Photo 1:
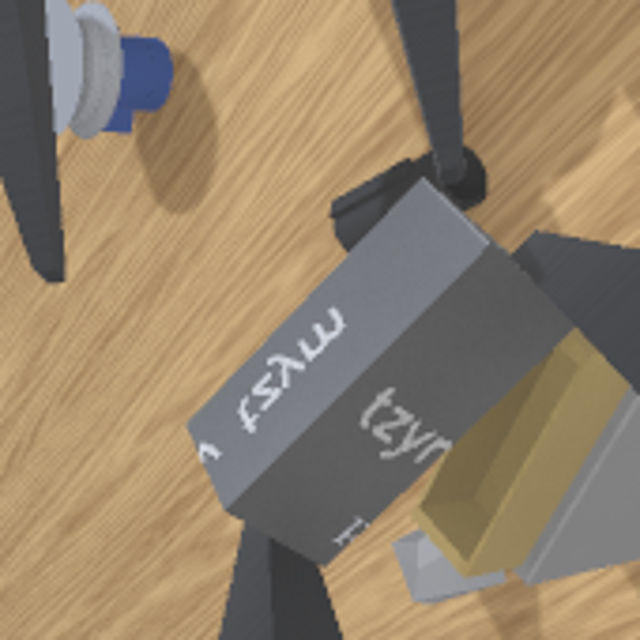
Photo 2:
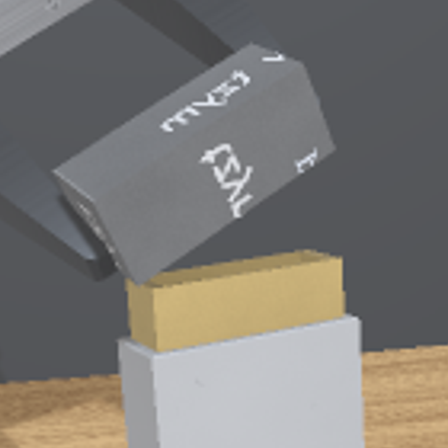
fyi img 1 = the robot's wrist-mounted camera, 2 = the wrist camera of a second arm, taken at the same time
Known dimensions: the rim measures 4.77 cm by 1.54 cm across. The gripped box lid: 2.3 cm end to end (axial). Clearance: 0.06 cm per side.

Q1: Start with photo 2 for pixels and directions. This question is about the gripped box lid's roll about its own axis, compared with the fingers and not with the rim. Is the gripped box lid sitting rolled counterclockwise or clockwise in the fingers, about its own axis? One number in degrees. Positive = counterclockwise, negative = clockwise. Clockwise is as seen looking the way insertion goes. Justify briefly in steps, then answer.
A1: Across its leading end, its midline runs from (117, 269) to (309, 137)
Square in the fingers, that would run from (117, 269) to (309, 137)
So it's rolled about 0°
=> 0
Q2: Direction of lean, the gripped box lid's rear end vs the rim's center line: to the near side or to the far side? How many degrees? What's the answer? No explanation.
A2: 26° to the near side
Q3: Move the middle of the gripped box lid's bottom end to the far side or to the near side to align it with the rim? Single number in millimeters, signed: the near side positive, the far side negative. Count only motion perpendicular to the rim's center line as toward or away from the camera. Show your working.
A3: Photo 2: leading end at (215, 201), rim at (235, 268)
Photo 1: leading end at (418, 409), rim at (493, 442)
Let g be the gap along the axis, d the offset away from photo 2's camera, and s the offset to the right in photo 2
s ≈ -3.4 mm
In photo 2 it looks 15.0 mm out along the axis: 0.98 g + 0.19 d = 15.0
In photo 1 it looks -6.7 mm across the axis (down is positive): 0.95 d + 0.3 s = -6.7
Solving: g = 16.5 mm, d = -6.0 mm
=> -6.0
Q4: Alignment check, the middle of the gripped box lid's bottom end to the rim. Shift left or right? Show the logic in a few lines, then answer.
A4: Leading end at (215, 201), rim at (235, 268)
Gap along the axis ≈ 16.4 mm
Pushed straight on, it lands at (220, 274)
Its miss has a component of 15.3 px left
Scale that way ≈ 4.43 px/mm
Offset = 15.3 / 4.43 = 3.5 mm
=> right
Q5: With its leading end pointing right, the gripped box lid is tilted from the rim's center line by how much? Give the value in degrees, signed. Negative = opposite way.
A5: 17
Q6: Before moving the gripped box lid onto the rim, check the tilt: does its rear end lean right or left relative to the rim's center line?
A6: left
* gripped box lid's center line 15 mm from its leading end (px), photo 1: (358, 366)
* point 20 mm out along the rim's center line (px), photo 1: (402, 455)
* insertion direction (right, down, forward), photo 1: [0.85, -0.04, 0.52]
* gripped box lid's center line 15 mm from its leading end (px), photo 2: (190, 146)
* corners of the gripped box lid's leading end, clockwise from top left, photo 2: (97, 252), (283, 125), (335, 150), (138, 288)
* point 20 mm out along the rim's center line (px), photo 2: (229, 181)
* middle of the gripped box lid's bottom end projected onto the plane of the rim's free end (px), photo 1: (492, 400)
